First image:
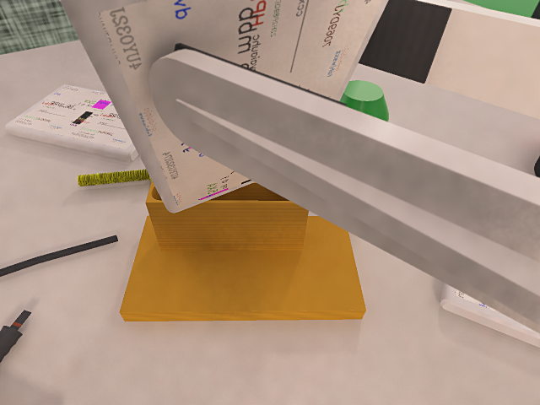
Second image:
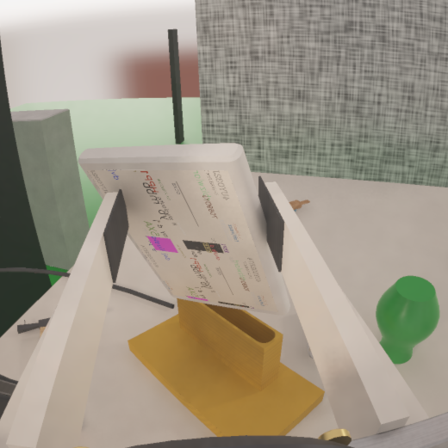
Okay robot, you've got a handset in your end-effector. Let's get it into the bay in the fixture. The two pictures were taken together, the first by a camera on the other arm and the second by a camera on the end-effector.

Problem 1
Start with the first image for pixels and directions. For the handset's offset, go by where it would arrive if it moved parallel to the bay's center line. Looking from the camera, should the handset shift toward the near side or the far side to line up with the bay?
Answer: Far side
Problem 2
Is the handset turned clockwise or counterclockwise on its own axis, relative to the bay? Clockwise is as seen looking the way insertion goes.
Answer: counterclockwise
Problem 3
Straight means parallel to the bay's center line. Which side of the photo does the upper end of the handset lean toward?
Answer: The right.
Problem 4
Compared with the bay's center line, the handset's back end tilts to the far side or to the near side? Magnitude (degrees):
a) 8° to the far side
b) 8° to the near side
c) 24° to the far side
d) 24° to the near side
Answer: d
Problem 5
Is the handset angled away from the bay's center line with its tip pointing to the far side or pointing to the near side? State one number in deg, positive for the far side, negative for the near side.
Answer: 24
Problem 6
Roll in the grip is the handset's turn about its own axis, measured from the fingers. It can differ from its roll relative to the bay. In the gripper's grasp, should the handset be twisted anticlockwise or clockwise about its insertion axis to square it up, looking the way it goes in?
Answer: Anticlockwise
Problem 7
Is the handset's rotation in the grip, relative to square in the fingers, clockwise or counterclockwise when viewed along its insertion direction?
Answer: Clockwise
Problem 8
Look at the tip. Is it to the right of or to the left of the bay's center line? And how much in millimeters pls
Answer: 6 mm right
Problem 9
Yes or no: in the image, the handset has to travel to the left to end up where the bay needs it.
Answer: Yes
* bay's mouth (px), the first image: (229, 191)
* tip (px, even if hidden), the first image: (241, 178)
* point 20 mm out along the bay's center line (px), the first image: (226, 159)
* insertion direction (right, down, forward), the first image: [-0.03, 0.69, 0.72]
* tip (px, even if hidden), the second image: (227, 300)
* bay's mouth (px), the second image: (224, 308)
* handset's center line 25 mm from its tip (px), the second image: (214, 277)
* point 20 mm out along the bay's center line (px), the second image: (224, 281)
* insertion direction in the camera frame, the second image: [0.05, 0.92, 0.39]
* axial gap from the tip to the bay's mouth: 12 mm
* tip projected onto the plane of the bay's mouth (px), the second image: (228, 316)
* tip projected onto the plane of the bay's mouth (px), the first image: (242, 196)
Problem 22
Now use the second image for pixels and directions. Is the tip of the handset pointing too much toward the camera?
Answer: No
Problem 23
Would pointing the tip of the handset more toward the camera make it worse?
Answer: No
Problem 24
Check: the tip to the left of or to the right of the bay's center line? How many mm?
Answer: 2 mm right
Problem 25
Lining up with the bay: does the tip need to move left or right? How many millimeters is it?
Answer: 2 mm left
